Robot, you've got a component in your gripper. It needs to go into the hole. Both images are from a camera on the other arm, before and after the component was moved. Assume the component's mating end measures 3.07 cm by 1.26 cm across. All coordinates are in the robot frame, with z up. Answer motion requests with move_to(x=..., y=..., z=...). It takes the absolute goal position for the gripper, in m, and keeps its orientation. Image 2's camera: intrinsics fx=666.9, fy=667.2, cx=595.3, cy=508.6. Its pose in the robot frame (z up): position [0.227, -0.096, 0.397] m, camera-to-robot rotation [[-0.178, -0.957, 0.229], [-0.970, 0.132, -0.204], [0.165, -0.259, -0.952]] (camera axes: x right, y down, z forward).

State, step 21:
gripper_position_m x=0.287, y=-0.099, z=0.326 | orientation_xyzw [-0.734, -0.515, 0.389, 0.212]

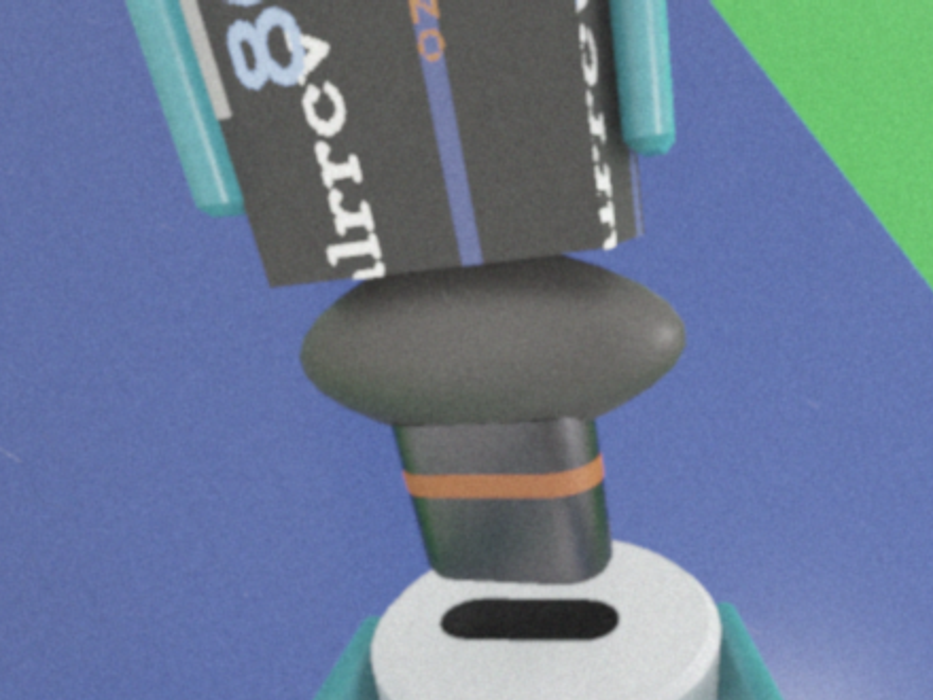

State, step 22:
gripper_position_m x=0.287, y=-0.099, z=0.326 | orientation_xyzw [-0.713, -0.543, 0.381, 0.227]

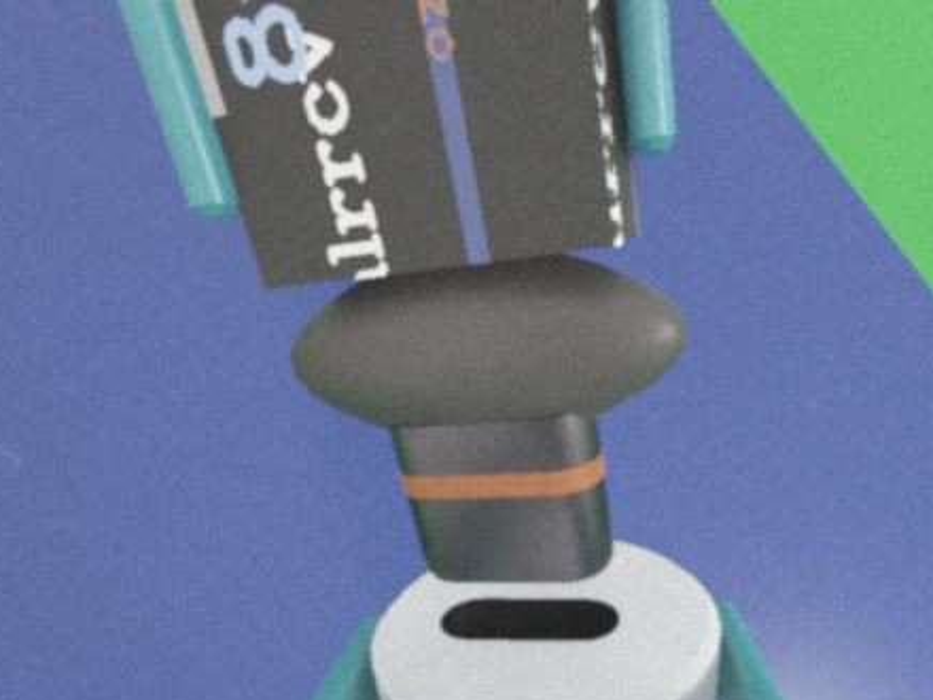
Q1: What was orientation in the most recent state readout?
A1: [-0.713, -0.543, 0.381, 0.227]
